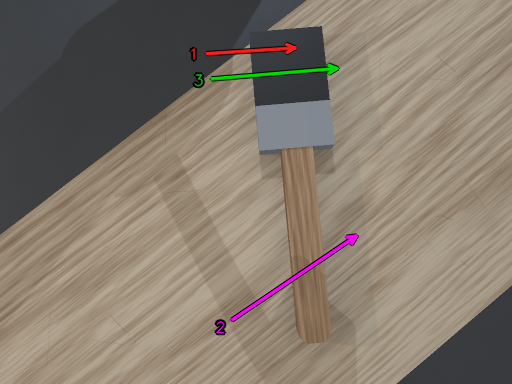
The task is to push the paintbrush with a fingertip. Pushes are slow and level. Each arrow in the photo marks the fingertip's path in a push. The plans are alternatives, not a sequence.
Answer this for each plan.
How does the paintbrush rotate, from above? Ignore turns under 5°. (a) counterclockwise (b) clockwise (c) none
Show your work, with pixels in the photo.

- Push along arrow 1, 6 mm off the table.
Center of mass: (296, 152)
Path: (207, 53) to (294, 47)
Looking along the push, its line passes 63 mm left of the center of mass.
Pushing on the left turns it clockwise.
Answer: b

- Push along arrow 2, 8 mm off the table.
Center of mass: (296, 152)
Path: (232, 319) to (356, 236)
Looking along the push, its line passes 59 mm right of the center of mass.
Pushing on the right turns it counterclockwise.
Answer: a
